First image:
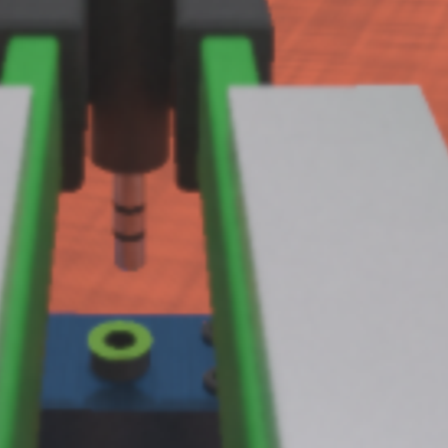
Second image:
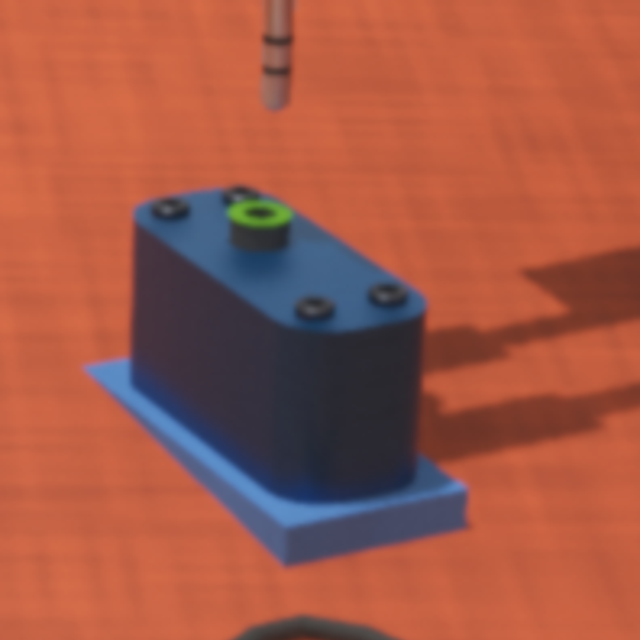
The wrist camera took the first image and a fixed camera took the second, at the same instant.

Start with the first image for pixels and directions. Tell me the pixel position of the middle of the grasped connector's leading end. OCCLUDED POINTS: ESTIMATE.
(129, 265)

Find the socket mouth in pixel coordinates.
(119, 339)

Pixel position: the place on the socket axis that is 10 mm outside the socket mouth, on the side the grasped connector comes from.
(119, 269)

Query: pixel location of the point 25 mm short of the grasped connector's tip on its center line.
(129, 61)

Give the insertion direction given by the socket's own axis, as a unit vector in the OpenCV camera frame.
[0.00, 0.95, 0.31]

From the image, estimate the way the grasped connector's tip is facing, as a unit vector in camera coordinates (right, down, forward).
[0.00, 0.95, 0.31]

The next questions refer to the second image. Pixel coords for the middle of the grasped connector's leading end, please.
(275, 107)

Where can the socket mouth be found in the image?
(260, 213)

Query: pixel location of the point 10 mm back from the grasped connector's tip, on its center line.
(278, 21)

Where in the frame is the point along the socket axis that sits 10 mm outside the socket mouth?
(263, 129)

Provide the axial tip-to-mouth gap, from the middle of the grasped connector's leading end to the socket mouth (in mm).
11.9 mm

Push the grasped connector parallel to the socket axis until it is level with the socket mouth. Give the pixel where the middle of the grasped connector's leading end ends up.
(271, 207)

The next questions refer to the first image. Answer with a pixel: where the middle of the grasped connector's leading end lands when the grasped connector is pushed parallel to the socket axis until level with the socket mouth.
(129, 350)

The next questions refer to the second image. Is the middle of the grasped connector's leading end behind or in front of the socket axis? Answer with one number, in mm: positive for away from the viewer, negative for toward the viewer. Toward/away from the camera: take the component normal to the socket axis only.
2.1

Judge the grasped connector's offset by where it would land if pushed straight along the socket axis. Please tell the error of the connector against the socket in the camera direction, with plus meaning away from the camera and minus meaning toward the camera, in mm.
+2.1 mm

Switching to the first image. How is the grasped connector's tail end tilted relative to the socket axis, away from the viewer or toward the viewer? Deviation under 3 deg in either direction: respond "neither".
neither
